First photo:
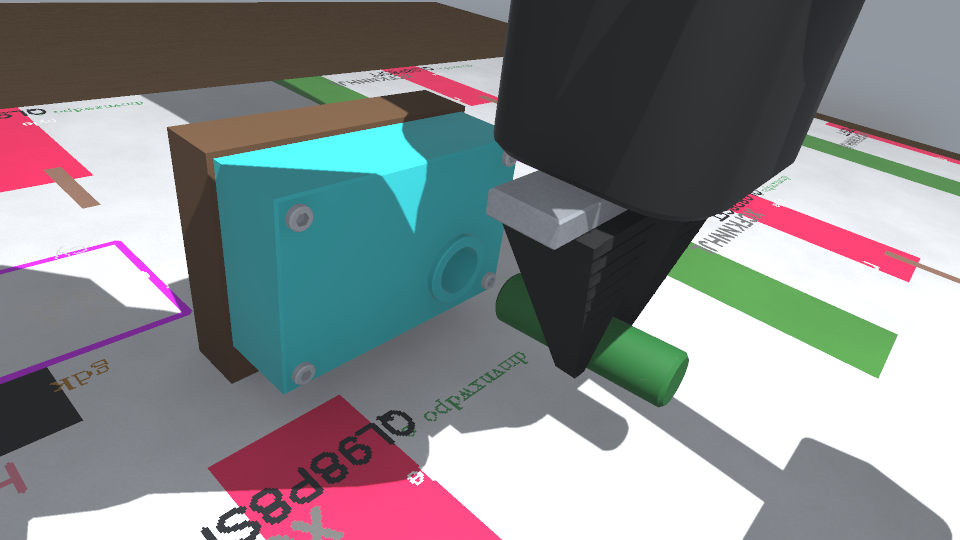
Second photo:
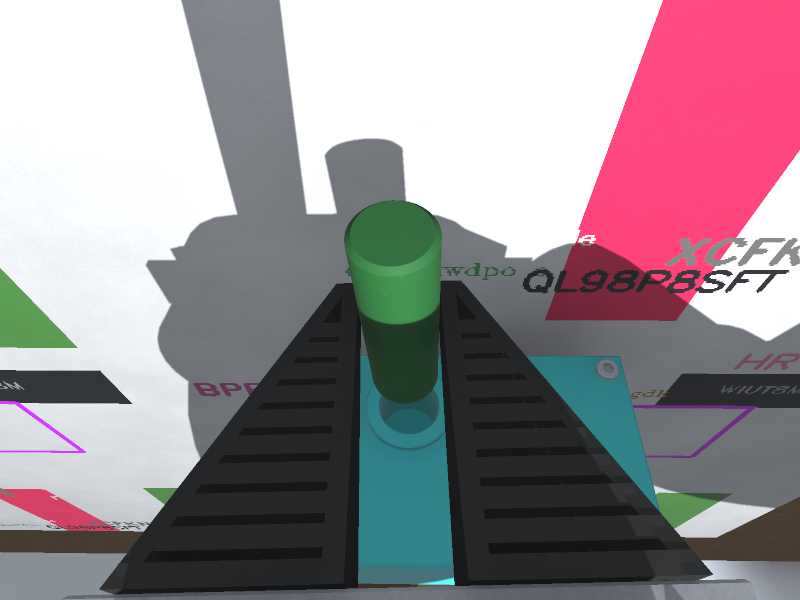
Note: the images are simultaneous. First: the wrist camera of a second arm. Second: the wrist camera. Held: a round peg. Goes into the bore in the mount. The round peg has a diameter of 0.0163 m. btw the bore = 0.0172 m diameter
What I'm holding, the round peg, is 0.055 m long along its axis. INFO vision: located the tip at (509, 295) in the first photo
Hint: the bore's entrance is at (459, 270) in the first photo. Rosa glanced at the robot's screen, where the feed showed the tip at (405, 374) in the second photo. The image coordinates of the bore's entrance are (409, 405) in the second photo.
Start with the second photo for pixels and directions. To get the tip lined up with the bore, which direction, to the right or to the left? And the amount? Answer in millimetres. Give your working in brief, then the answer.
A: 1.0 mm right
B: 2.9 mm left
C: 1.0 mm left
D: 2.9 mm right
Tip at (405, 374), bore at (409, 405)
Gap along the axis ≈ 20.3 mm
Pushed straight in, it lands at (405, 408)
Its miss has a component of 3.5 px to the left
Scale that way ≈ 3.56 px/mm
Offset = 3.5 / 3.56 = 1.0 mm
=> A
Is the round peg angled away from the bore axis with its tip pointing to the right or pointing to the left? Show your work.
Tip at (405, 374)
50 mm back along its center line: (394, 251)
If it were straight, that would be at (403, 240)
The difference has a component of 9.4 px to the left
At about 5.74 px/mm, that's 9.4 / 5.74 = 1.6 mm
Its rear end leans asin(1.6 / 50) = 2° that way, so its tip points to the right
=> Right
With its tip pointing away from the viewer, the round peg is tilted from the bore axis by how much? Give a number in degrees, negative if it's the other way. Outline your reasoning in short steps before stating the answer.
Tip at (405, 374)
50 mm back along its center line: (394, 251)
If it were straight, that would be at (403, 240)
The difference has a component of 10.6 px toward the viewer
At about 4.34 px/mm, that's 10.6 / 4.34 = 2.4 mm
Its rear end leans asin(2.4 / 50) = 3° that way, so its tip points away from the viewer
=> 3
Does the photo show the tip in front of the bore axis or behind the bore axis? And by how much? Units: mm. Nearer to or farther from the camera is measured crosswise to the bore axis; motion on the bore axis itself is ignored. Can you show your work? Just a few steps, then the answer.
The second photo: tip at (405, 374), bore at (409, 405)
The first photo: tip at (509, 295), bore at (459, 270)
Let g be the gap along the axis, d the offset away from the second photo's camera, and s the offset to the right in the second photo
s ≈ -1.0 mm
In the second photo it looks 7.5 mm out along the axis: 0.42 g + 0.91 d + 0.01 s = 7.5
In the first photo it looks 17.2 mm out along the axis: 0.84 g + 0.34 d - 0.42 s = 17.2
Solving: g = 20.5 mm, d = -1.2 mm
=> In front, 1.2 mm
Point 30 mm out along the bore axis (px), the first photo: (531, 314)
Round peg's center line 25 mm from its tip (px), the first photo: (578, 330)
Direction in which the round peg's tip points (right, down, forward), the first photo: [-0.76, -0.39, 0.52]
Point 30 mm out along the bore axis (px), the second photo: (409, 351)
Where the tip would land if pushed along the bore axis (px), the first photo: (462, 266)
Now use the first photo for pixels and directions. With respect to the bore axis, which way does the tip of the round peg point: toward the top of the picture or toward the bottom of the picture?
Down
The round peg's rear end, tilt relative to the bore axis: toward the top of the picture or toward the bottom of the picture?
Up
